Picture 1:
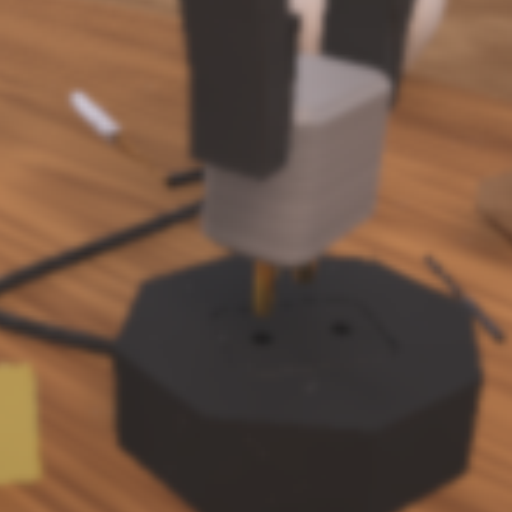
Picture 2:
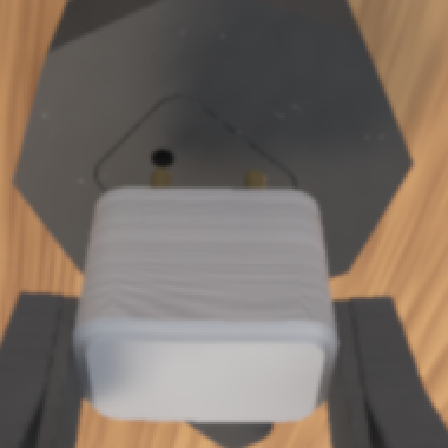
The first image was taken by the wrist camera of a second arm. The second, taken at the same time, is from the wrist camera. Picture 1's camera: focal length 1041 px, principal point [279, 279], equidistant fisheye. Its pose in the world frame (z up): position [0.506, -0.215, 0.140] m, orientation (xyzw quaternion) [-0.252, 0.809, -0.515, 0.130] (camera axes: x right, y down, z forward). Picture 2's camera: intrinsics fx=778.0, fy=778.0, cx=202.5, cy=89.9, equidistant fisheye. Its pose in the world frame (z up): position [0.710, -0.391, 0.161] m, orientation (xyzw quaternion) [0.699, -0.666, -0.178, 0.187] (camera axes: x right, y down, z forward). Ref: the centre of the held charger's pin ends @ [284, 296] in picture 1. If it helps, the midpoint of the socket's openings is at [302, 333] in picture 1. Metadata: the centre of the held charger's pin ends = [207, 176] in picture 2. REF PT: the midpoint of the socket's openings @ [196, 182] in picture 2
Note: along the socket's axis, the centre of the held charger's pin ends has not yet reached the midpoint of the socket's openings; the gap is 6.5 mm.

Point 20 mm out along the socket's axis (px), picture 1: [307, 253]
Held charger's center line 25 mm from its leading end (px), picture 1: [294, 196]
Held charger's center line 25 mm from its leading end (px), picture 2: [206, 263]
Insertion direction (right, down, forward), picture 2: [0.00, -0.50, 0.87]
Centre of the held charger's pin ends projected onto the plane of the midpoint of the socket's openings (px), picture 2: [207, 157]
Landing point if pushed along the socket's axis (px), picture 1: [282, 322]
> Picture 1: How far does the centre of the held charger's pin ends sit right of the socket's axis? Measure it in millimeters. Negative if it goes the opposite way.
-4.6
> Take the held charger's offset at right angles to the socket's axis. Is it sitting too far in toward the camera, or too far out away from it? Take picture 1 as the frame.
Too far out away from it
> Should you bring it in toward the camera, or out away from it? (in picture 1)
In toward the camera
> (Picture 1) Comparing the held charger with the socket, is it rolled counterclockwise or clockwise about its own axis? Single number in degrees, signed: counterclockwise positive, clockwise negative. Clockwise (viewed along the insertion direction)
41
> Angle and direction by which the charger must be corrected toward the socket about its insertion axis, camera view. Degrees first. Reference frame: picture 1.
41° clockwise
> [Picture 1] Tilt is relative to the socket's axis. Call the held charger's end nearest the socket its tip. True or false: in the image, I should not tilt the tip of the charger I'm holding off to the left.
True
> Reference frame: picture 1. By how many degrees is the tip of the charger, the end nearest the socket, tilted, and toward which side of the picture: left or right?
2° to the left
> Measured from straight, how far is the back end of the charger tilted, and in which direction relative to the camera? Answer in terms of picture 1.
2°, toward the camera
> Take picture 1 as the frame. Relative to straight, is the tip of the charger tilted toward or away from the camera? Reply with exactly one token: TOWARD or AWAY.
AWAY
